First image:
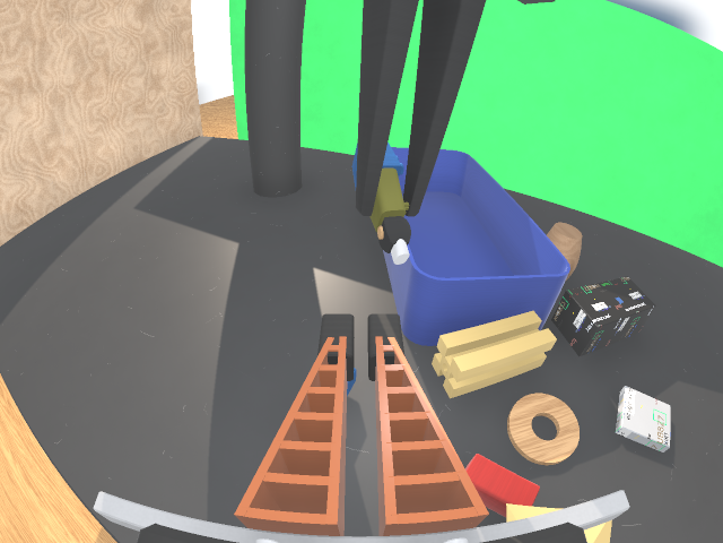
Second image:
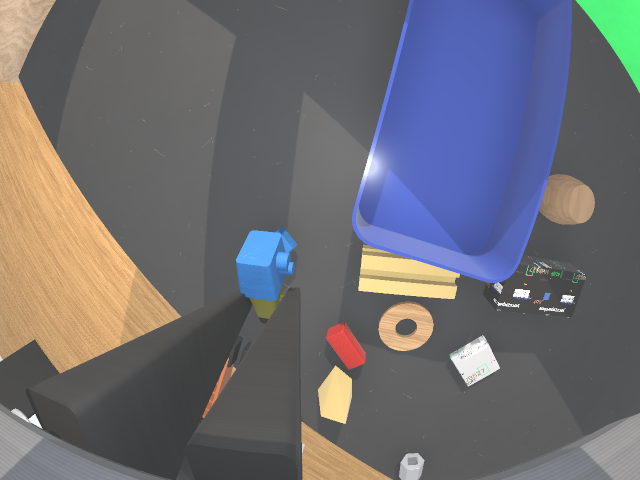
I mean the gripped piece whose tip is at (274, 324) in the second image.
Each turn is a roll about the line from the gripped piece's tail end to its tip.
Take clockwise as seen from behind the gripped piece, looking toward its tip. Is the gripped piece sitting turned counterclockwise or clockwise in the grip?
Clockwise
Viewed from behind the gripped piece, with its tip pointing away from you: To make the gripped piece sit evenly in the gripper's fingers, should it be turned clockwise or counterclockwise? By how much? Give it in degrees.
Counterclockwise, 9°
